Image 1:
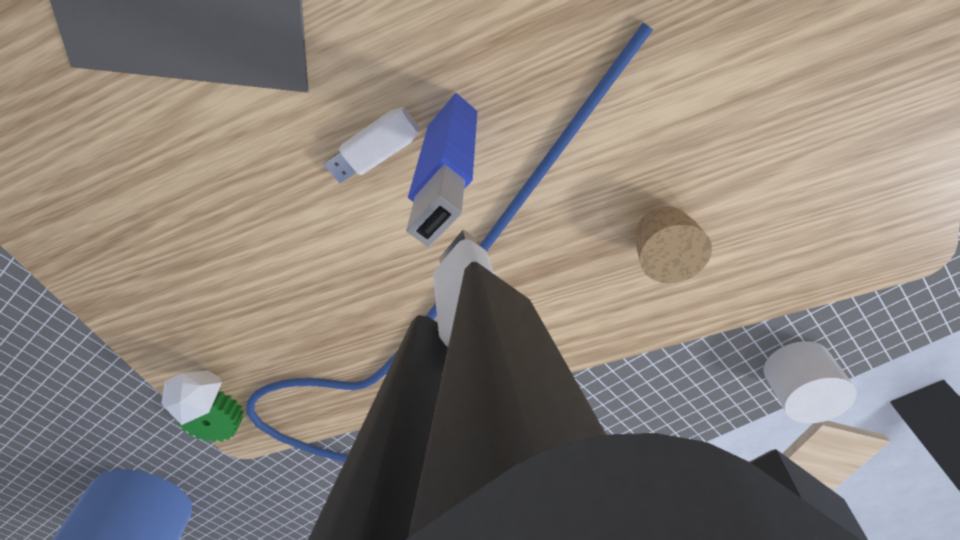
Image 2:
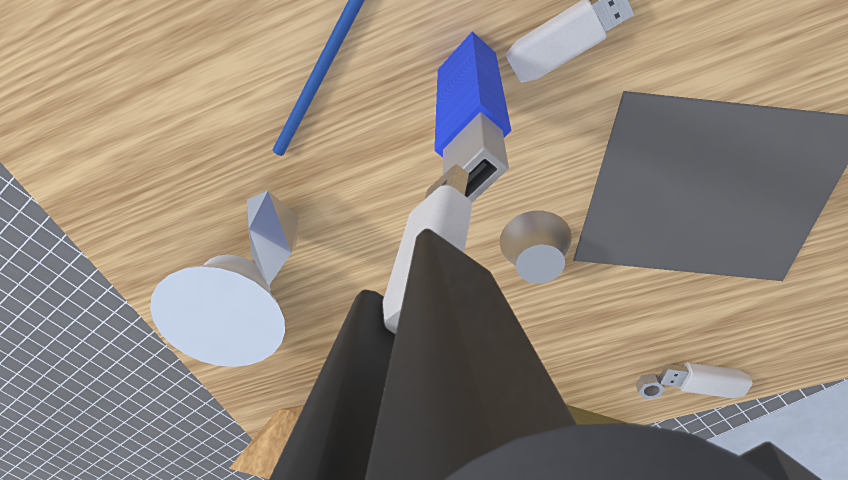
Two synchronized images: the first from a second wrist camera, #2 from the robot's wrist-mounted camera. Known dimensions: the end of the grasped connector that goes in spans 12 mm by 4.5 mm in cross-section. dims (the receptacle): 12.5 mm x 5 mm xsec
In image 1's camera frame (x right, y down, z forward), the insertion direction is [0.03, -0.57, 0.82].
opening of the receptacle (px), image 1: (433,222)
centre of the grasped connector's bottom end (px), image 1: (456,247)
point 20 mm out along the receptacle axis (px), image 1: (427,257)
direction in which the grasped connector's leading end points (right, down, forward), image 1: [-0.11, -0.46, 0.88]
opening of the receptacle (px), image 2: (475,178)
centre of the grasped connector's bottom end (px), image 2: (447,181)
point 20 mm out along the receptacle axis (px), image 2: (478,218)
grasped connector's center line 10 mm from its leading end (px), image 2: (441,205)
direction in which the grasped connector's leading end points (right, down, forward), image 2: [0.17, -0.66, 0.73]
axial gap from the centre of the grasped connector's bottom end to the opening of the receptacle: 8 mm
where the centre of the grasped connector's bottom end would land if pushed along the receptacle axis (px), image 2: (447,166)
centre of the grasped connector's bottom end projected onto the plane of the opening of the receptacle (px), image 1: (457,233)

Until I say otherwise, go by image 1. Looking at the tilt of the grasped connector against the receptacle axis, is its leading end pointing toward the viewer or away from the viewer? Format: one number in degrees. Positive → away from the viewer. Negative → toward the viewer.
8

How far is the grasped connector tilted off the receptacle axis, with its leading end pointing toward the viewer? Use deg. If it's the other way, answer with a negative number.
-8

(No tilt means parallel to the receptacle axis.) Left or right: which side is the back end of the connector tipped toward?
Right

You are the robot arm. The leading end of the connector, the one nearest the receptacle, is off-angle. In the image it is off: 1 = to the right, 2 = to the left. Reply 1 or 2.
2

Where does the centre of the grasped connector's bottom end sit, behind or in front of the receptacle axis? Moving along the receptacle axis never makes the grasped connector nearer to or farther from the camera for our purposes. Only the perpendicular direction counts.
behind

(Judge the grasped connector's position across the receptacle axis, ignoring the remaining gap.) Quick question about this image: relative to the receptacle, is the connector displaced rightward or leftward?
It's displaced rightward.

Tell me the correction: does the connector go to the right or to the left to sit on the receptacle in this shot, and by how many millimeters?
To the left, 8 millimeters

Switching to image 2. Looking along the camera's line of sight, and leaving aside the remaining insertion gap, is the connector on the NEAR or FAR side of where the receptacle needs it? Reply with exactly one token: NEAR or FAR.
NEAR

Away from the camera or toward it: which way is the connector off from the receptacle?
toward

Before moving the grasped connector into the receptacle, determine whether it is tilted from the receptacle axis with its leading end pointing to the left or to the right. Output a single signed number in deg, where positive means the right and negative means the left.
9

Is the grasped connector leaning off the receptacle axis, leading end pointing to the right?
yes
